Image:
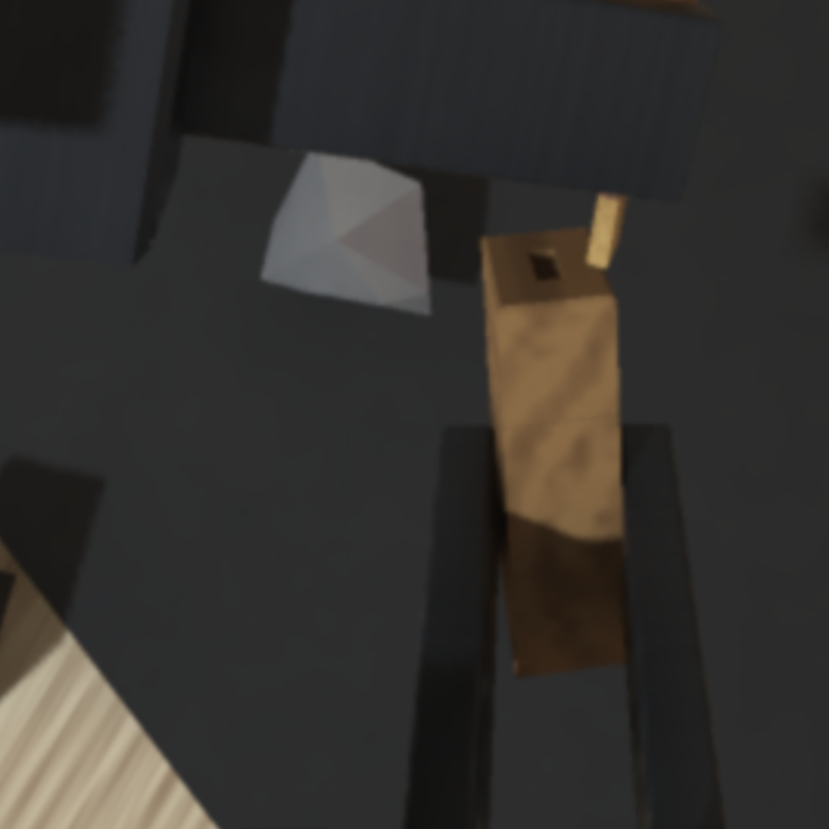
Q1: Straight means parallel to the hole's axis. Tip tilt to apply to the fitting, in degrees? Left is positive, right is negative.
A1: -11°
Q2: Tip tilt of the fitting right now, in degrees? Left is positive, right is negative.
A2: +11°
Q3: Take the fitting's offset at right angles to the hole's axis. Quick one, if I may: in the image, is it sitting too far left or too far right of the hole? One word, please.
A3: right
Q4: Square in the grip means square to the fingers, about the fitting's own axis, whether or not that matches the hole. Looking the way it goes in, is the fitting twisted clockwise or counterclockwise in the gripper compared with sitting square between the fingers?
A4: It's twisted clockwise in the gripper.
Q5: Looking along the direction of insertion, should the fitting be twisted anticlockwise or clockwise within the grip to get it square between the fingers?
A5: anticlockwise
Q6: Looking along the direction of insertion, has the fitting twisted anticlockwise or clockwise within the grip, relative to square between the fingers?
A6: clockwise
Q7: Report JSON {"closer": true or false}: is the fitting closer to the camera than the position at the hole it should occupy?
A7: {"closer": false}
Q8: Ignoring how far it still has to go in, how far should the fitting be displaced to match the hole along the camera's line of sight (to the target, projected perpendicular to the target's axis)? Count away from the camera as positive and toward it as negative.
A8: -1.1 mm
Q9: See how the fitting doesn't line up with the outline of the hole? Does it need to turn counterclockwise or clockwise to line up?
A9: counterclockwise
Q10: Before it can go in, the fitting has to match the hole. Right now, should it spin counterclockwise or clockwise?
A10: counterclockwise
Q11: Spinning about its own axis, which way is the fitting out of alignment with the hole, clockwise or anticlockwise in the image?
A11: It's out clockwise.
